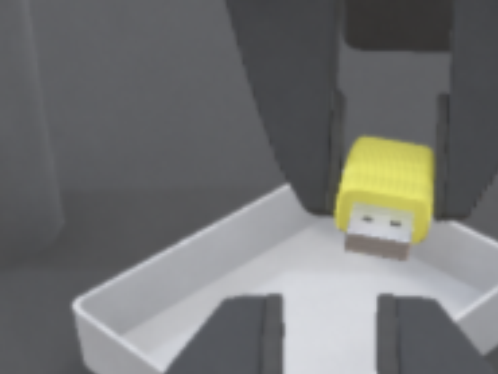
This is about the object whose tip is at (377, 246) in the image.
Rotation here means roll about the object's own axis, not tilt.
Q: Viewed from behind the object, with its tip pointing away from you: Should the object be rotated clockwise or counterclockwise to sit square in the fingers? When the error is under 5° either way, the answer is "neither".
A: clockwise

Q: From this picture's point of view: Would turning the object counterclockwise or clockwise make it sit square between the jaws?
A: counterclockwise
